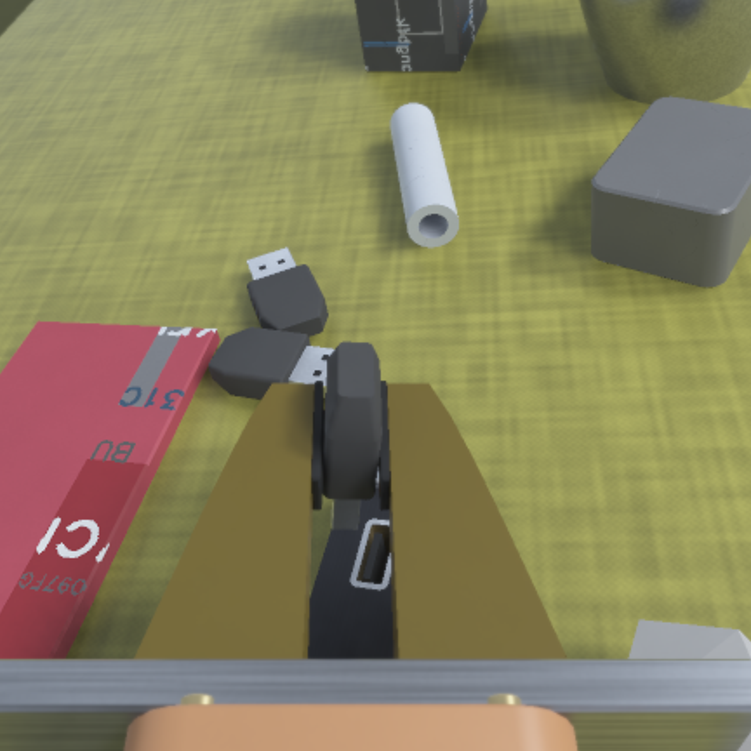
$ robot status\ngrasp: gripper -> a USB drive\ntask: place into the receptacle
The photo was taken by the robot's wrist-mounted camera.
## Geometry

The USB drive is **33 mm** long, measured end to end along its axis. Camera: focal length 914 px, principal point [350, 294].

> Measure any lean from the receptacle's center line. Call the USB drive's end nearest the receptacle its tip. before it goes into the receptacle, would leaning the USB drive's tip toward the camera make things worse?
no

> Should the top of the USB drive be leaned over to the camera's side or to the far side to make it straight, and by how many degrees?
To the far side, 6 degrees.

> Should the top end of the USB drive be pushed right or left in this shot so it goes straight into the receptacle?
Left.

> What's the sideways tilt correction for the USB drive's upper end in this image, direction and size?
Left, 11°

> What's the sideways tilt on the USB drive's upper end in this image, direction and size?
Right, 11°

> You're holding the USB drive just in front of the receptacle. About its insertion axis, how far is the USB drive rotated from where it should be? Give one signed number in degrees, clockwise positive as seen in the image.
-14°

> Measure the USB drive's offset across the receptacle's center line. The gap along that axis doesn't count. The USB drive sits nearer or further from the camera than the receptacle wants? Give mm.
Further, 3 mm.

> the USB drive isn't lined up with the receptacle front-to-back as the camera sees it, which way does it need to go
forward, toward the camera

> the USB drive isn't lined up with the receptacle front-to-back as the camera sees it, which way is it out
back, away from the camera

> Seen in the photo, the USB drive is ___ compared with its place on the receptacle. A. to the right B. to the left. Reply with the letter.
B

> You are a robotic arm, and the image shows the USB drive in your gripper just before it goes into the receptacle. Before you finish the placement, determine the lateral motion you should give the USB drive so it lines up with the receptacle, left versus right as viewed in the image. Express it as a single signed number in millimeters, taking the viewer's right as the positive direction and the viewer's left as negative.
+3 mm

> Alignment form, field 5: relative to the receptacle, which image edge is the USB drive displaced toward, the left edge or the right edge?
Left edge
